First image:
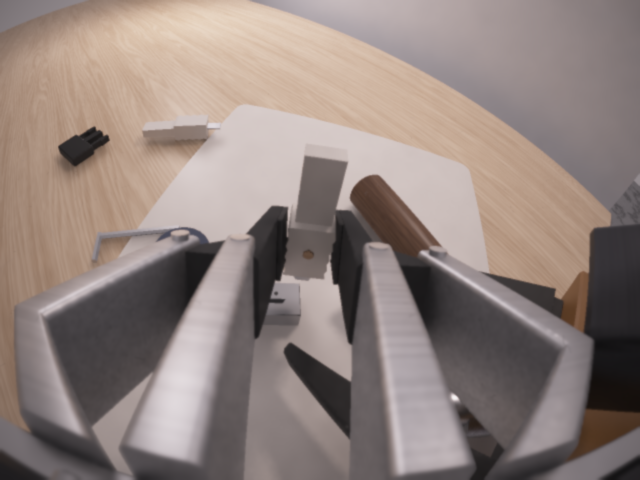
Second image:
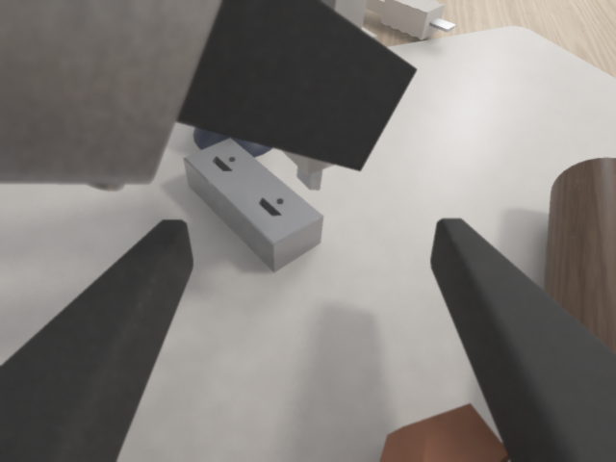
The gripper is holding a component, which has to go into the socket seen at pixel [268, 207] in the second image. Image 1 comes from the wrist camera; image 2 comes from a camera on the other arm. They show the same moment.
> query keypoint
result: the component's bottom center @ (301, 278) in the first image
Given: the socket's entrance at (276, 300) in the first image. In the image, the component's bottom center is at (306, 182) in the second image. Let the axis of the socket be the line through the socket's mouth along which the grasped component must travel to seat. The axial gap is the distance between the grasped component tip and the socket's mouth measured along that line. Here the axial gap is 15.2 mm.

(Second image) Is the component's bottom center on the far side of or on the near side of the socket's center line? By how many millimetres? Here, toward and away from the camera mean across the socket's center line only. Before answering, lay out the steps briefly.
The second image: bottom at (306, 182), socket at (268, 207)
The first image: bottom at (301, 278), socket at (276, 300)
Let g be the gap along the axis, d the offset away from the second image's camera, and s the offset to the right in the second image
s ≈ 9.9 mm
In the second image it looks 6.3 mm out along the axis: 0.71 g + 0.7 d - 0.04 s = 6.3
In the first image it looks 10.4 mm across the axis (right is positive): -0.82 d + 0.57 s = 10.4
Solving: g = 15.2 mm, d = -5.8 mm
Answer: 5.8 mm to the near side
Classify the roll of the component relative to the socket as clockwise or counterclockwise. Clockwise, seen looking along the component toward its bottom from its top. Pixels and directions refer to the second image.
clockwise
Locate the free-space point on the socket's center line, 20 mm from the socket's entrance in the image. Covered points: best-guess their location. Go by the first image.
(278, 279)
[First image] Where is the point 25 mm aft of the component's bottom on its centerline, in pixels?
(308, 241)
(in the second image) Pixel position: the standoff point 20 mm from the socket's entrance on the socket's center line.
(267, 151)
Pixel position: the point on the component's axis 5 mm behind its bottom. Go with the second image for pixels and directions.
(308, 166)
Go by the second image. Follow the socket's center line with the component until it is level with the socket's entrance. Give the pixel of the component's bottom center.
(303, 223)
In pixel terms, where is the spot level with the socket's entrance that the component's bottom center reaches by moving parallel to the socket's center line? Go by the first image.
(298, 294)
